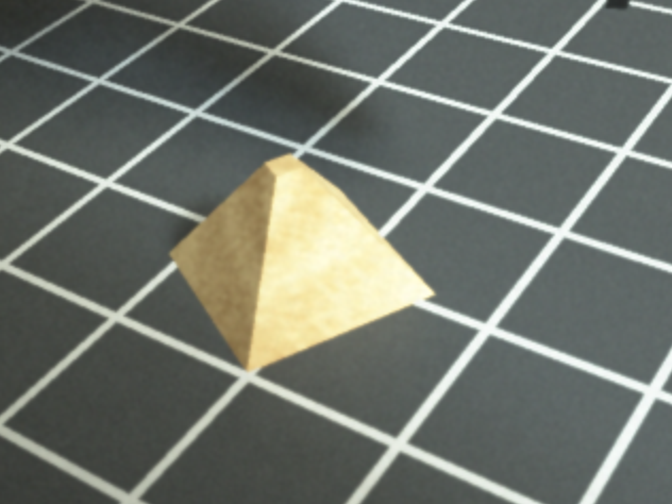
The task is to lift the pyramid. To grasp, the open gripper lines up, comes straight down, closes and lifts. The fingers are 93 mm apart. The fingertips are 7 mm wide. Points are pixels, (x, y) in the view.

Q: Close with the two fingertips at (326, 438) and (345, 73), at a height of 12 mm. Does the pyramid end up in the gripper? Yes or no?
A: No
